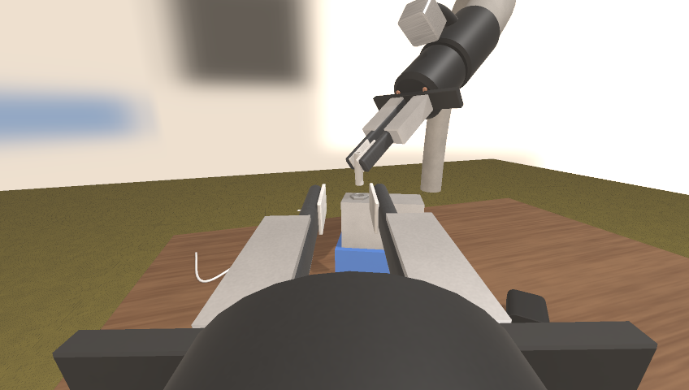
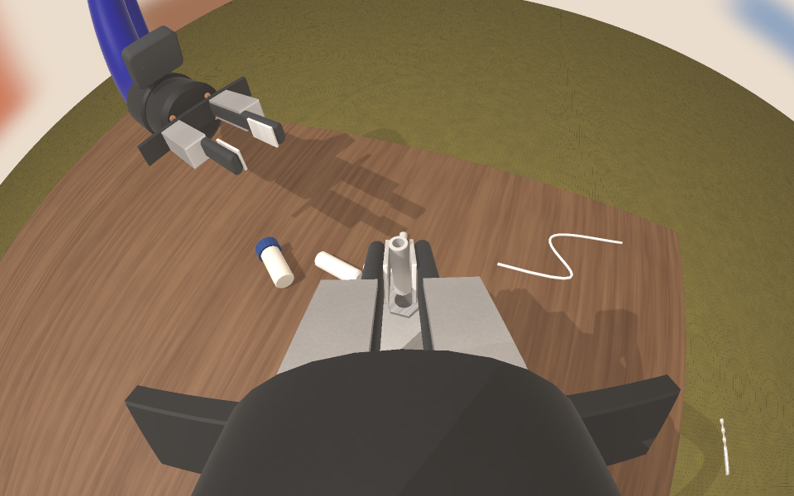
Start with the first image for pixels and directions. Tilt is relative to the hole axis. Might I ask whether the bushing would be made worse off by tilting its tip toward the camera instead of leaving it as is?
No

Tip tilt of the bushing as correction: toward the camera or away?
As correction, the tip should be tilted 5° toward the camera.

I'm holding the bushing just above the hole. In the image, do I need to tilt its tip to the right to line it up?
No

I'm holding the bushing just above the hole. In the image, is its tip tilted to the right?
Yes
